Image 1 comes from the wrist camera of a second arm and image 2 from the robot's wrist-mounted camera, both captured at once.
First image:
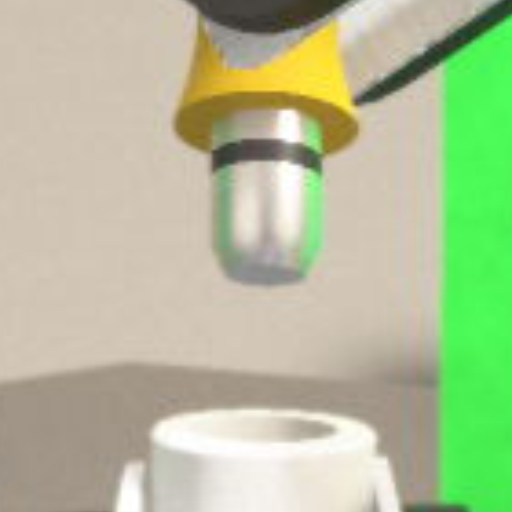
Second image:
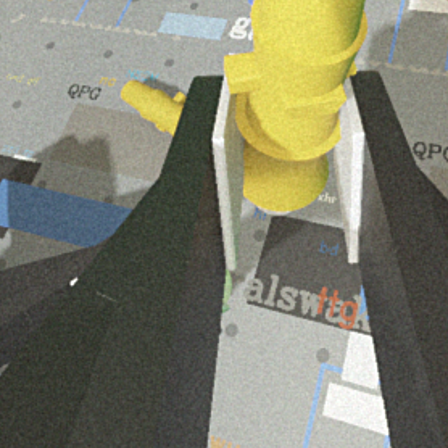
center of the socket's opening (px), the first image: (263, 428)
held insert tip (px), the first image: (265, 276)
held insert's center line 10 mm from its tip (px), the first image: (266, 172)
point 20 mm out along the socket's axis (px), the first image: (267, 133)
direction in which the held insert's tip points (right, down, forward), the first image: [0.00, 1.00, -0.07]
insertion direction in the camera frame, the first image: [-0.03, 0.97, 0.25]
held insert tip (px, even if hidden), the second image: (276, 196)
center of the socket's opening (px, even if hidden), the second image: (154, 270)
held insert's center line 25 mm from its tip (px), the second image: (287, 138)
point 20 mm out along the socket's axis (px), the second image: (110, 255)
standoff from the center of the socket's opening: 8.7 mm
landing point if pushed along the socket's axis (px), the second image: (284, 206)
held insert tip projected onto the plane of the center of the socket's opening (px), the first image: (264, 368)

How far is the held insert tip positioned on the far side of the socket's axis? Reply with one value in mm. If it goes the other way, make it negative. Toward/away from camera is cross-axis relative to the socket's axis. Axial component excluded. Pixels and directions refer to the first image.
31.4

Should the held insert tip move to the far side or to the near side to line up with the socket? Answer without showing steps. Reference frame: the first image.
near side

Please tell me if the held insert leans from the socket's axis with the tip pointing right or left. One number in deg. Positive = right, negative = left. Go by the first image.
0

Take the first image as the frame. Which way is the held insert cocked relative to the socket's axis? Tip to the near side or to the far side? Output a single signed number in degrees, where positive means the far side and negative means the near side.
-18

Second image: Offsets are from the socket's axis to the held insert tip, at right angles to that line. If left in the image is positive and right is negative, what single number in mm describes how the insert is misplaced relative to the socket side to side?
-28.5 mm

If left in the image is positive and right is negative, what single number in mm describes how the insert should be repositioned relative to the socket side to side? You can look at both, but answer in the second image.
+28.5 mm
